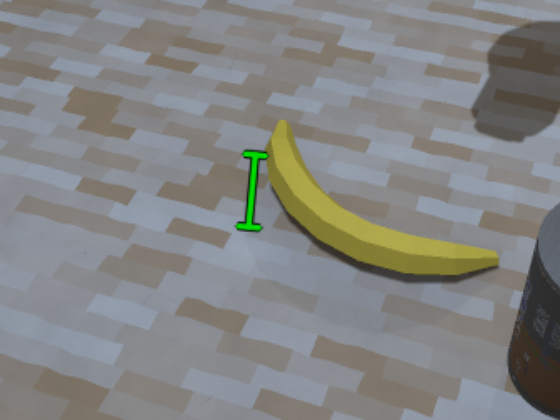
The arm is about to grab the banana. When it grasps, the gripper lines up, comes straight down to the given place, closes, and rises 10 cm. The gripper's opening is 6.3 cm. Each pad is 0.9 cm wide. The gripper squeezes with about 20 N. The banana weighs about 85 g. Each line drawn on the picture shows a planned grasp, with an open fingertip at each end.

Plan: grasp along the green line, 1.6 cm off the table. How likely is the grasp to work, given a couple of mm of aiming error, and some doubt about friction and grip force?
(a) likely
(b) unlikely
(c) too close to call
b
